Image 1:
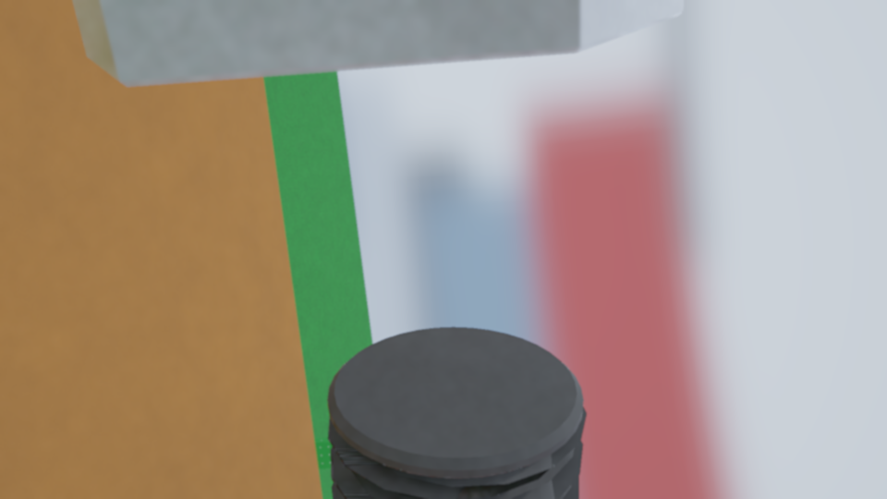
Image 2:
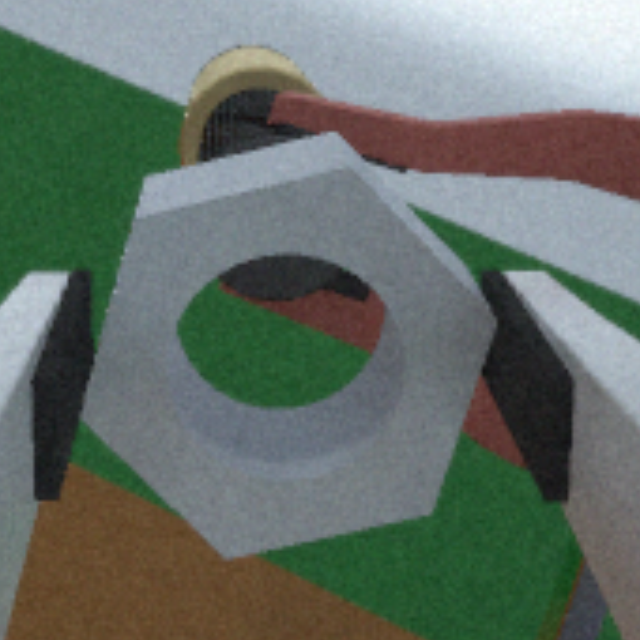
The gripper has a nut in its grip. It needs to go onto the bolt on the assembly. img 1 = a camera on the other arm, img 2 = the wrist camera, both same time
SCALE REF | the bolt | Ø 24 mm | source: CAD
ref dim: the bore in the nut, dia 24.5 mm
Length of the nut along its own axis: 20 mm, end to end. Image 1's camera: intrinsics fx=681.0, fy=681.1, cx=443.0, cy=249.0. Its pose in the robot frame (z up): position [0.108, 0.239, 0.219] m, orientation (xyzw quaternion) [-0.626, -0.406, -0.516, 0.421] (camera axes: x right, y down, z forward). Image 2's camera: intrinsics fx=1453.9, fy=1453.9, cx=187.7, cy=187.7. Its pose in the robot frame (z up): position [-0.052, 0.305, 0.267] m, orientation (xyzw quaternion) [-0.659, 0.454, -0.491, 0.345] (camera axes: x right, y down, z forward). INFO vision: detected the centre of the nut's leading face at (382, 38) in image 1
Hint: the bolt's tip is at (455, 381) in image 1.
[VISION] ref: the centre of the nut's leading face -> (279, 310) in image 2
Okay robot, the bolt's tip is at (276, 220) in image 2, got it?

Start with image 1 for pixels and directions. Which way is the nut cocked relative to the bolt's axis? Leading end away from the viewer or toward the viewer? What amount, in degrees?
away, 1°
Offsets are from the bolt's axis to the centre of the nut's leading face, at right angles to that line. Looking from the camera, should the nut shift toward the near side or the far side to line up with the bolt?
Far side
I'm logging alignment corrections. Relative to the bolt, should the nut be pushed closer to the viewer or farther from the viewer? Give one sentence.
It should be pushed farther from the viewer.
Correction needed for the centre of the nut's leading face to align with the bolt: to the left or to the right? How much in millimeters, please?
right, 6 mm
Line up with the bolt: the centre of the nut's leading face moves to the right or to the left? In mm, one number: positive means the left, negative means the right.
-6
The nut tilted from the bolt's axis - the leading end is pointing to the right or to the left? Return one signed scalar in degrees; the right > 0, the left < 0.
4
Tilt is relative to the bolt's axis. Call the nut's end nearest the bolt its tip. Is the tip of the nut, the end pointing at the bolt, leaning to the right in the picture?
Yes
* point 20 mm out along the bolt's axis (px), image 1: (456, 165)
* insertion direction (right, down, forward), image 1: [0.00, 0.94, 0.35]
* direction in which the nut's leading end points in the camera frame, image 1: [0.07, 0.93, 0.37]
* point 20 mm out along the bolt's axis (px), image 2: (282, 247)
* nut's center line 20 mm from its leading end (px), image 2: (286, 368)
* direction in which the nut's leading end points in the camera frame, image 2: [0.02, -0.22, 0.98]
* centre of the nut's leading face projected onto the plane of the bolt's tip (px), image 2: (270, 261)
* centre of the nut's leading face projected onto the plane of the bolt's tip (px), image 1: (392, 386)
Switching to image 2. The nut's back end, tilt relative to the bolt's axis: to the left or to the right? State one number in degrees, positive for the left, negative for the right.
0
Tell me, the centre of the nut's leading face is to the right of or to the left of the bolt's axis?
left
